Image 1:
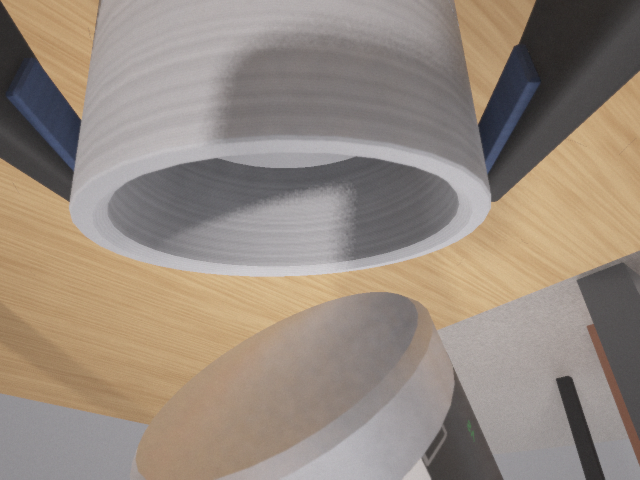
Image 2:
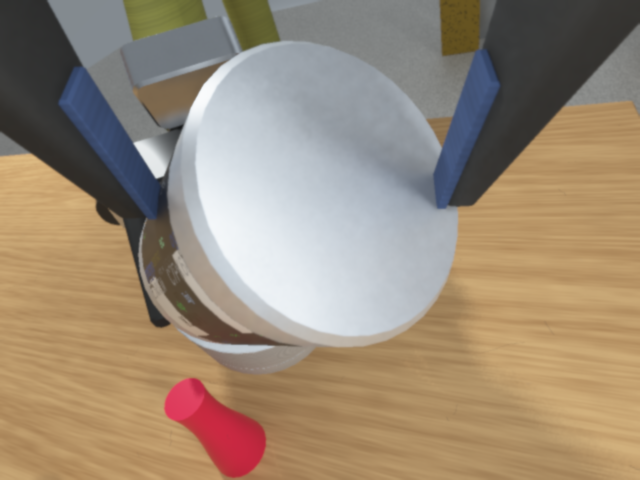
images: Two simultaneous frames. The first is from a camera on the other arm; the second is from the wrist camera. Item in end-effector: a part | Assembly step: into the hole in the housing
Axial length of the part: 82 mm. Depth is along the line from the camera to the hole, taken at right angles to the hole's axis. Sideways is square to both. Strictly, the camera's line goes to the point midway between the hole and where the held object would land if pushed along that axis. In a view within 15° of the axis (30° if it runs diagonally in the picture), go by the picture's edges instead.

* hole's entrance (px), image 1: (290, 238)
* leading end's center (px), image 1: (280, 362)
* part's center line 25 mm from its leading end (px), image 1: (329, 460)
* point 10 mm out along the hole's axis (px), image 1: (291, 285)
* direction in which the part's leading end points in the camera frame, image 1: [-0.42, -0.90, -0.12]
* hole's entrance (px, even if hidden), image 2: (246, 263)
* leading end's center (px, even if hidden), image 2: (232, 255)
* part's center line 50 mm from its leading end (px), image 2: (285, 222)
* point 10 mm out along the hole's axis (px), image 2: (242, 253)
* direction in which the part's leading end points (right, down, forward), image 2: [-0.48, 0.22, 0.85]
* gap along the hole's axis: 25 mm
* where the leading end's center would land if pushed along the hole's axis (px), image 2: (244, 280)
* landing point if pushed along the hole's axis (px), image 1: (277, 249)

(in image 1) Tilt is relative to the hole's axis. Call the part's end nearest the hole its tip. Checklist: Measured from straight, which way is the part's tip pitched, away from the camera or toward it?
The tip is pitched 22° toward the camera.

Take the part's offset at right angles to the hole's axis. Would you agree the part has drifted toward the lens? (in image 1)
No

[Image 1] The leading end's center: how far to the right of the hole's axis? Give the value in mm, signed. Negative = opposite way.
-3

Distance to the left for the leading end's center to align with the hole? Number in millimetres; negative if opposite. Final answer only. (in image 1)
-3

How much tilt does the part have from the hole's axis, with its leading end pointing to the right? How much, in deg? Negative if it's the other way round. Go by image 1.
-24

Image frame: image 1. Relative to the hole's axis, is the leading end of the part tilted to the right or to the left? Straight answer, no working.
left
